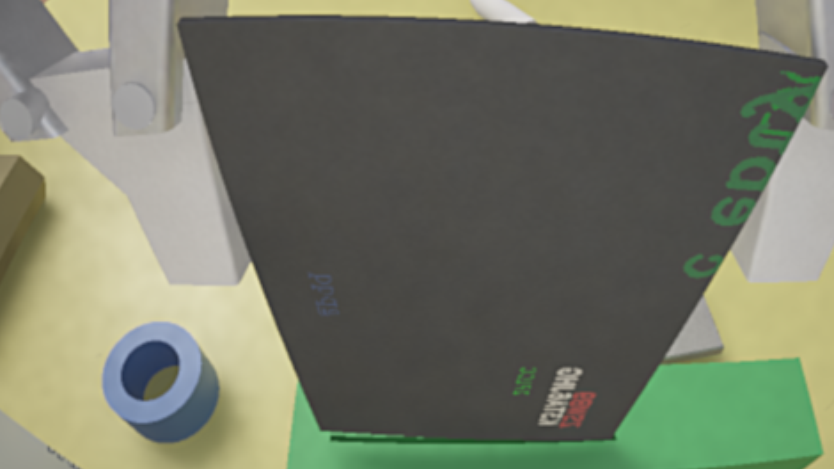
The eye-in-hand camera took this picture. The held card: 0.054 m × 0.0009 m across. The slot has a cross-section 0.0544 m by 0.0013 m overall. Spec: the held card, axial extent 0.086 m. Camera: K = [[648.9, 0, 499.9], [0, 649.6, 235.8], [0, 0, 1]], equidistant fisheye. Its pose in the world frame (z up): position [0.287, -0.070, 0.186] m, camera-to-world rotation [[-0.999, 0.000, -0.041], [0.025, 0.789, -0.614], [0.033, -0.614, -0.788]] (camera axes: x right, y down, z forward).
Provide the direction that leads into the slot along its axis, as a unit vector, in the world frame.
[0.00, 0.00, -1.00]

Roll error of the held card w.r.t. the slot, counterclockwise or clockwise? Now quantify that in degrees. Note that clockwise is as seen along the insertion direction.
clockwise, 1°

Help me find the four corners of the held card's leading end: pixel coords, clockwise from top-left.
(328, 427), (603, 435), (603, 440), (327, 432)

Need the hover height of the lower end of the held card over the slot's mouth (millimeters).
2.7 mm

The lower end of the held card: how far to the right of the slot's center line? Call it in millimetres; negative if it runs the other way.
-1.2

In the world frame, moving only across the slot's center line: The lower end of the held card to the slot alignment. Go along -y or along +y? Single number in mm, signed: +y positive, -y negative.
-0.2

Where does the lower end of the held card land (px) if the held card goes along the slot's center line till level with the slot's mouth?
(466, 442)

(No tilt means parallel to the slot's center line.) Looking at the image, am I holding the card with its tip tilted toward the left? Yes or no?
Yes

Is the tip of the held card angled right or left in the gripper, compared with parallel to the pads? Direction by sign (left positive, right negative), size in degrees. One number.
5

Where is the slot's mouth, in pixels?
(472, 441)

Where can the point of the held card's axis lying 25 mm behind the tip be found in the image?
(473, 379)

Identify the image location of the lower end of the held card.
(466, 437)

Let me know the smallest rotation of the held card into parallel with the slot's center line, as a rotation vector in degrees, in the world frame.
[0, 3, 0]

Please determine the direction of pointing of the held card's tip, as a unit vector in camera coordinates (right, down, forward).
[-0.09, 0.61, 0.78]

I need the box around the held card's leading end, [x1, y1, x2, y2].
[327, 427, 603, 440]
